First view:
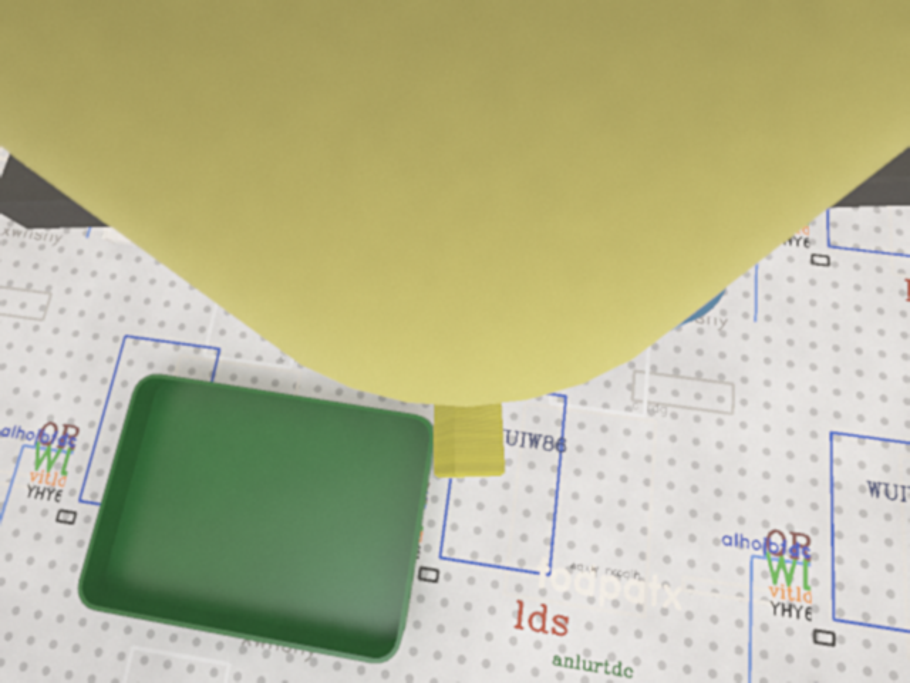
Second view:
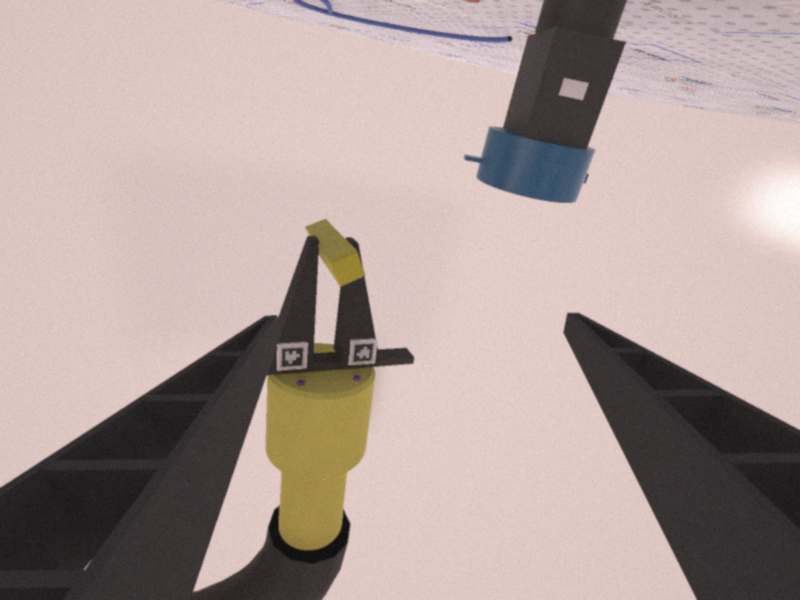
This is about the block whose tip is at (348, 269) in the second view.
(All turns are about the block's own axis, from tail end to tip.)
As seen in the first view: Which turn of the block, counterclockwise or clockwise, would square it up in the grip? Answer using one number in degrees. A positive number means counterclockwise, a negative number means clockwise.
25.5
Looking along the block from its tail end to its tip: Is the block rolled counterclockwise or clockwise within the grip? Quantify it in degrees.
25.5° clockwise
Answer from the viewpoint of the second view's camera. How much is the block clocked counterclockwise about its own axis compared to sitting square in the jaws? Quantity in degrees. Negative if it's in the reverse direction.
25.5
